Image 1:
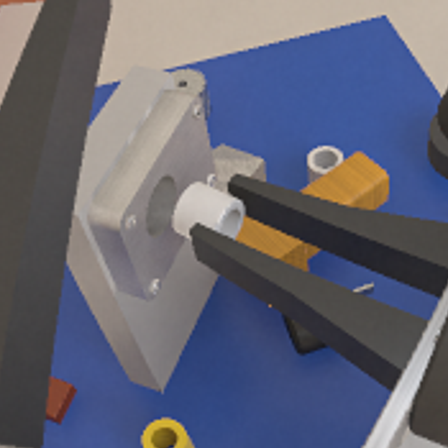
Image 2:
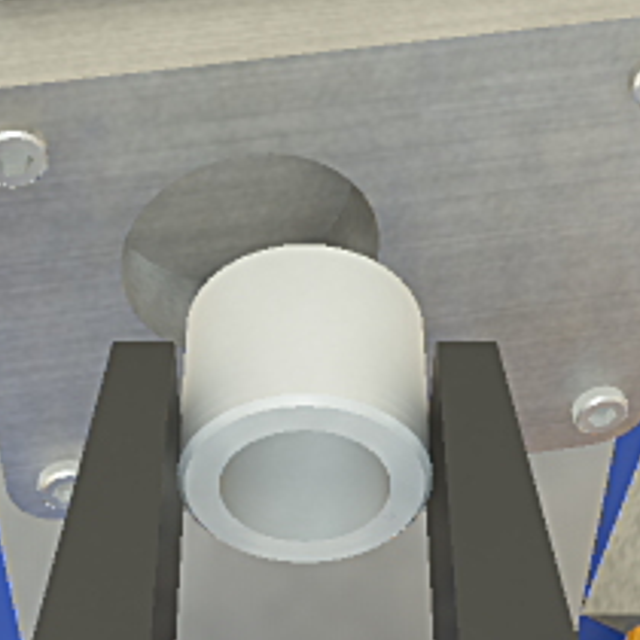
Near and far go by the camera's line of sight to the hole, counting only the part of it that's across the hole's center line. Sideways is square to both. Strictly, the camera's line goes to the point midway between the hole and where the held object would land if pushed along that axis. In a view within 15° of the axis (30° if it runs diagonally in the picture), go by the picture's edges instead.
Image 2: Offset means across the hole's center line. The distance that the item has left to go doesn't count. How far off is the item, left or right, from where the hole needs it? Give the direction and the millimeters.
2.7 mm right

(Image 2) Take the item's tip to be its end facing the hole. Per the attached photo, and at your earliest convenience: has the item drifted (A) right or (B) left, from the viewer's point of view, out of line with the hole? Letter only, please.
A

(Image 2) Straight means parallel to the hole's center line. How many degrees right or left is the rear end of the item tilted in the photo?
11° left.

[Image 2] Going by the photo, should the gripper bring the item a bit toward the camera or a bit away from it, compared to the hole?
A bit toward the camera, 1.0 mm.
